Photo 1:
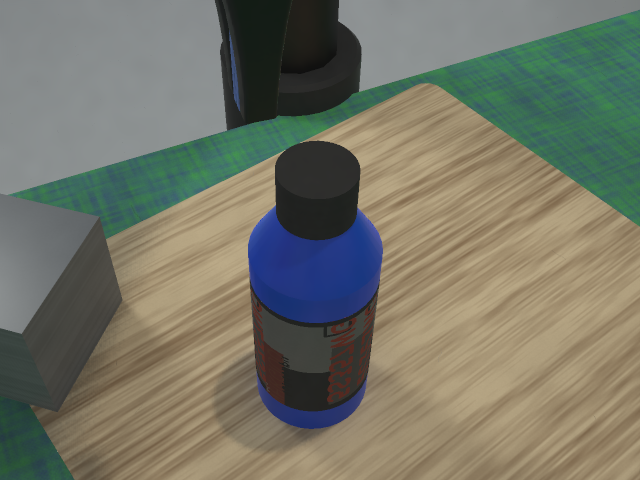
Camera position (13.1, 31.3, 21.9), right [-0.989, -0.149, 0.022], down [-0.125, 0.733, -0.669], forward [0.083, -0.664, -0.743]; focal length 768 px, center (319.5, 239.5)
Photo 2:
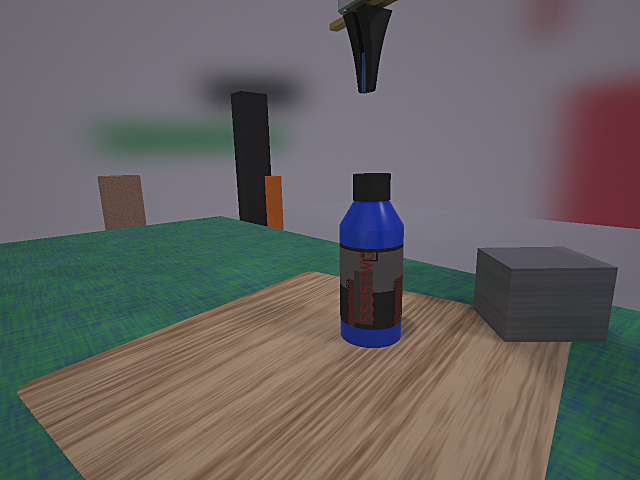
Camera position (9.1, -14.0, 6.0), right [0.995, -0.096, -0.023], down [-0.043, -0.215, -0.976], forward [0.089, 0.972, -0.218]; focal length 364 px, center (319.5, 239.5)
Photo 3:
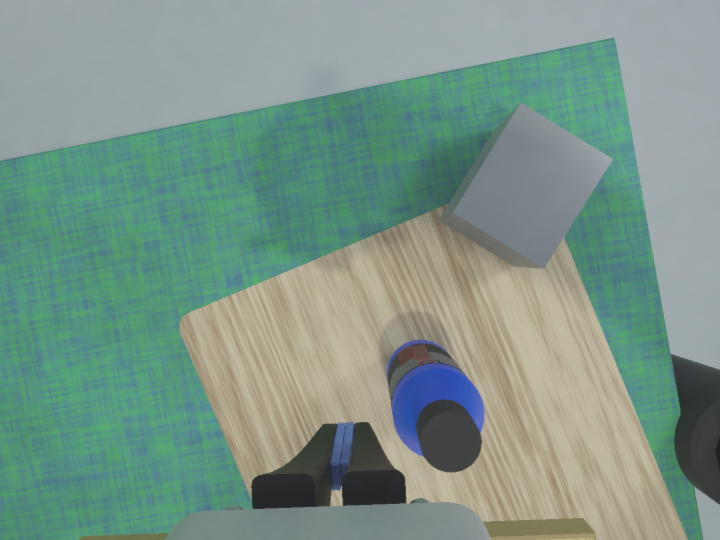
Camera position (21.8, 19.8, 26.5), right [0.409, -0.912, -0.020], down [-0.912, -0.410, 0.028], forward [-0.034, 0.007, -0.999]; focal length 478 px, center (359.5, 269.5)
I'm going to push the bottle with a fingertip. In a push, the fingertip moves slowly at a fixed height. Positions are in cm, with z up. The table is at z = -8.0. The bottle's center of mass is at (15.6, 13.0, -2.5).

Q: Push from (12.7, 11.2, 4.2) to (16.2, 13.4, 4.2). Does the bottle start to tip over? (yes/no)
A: yes
